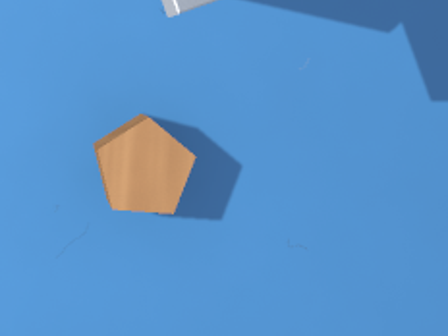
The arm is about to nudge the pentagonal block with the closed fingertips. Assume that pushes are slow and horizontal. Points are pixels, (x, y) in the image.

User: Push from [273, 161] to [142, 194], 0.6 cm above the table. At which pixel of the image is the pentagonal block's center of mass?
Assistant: [141, 165]

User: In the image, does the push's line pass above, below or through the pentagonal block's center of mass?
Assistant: Below it

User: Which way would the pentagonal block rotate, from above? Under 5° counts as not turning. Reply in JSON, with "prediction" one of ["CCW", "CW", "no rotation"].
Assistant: {"prediction": "CW"}
